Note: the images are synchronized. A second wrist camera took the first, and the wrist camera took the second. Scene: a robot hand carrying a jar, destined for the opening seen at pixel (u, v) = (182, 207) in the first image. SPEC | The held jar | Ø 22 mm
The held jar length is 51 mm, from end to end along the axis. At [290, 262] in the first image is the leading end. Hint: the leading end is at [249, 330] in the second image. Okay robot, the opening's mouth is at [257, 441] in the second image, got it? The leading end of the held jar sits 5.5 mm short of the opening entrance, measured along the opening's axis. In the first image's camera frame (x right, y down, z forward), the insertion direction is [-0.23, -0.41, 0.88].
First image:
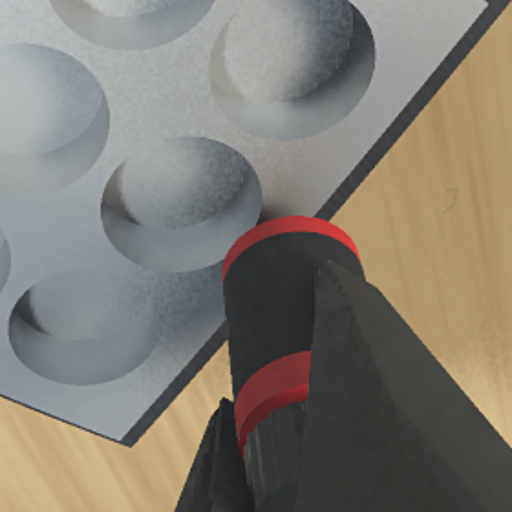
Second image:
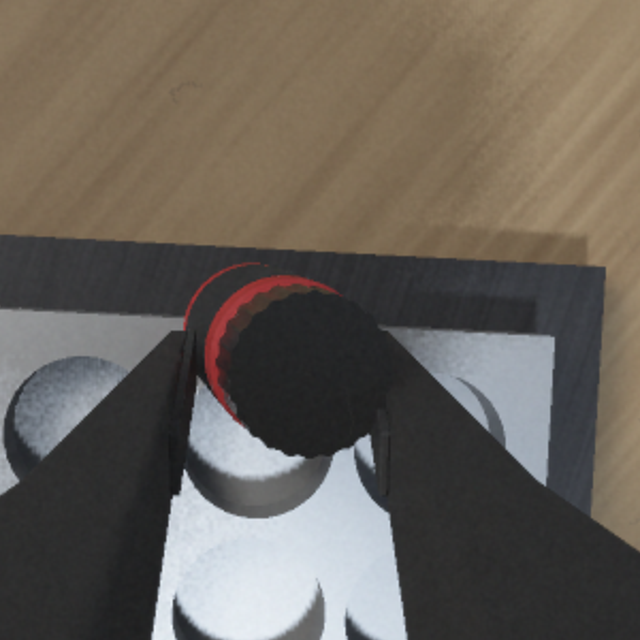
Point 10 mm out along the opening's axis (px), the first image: [191, 243]
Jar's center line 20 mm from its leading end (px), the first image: [305, 349]
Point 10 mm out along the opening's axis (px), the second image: [260, 449]
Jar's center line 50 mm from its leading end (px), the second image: [310, 374]
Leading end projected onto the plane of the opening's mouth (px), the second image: [248, 329]
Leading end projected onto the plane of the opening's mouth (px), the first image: [282, 242]
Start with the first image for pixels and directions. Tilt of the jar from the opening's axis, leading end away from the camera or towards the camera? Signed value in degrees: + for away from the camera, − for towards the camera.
-1
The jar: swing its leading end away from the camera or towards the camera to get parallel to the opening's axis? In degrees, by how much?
Away, 1 degree
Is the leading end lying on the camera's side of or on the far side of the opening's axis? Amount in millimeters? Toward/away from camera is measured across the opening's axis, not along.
Far side, 12.9 mm
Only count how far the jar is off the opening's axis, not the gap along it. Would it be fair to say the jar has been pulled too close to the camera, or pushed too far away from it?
pushed
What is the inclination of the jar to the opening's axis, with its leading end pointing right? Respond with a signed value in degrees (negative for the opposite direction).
7
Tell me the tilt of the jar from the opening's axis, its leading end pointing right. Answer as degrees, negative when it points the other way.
7
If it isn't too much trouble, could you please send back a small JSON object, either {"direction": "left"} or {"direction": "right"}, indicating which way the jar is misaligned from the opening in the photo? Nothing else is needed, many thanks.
{"direction": "right"}
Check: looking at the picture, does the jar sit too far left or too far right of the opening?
Too far right
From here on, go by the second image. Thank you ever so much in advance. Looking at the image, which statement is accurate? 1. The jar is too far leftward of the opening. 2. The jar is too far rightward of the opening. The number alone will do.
1
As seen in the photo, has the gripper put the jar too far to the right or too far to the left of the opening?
It has put it too far to the left.
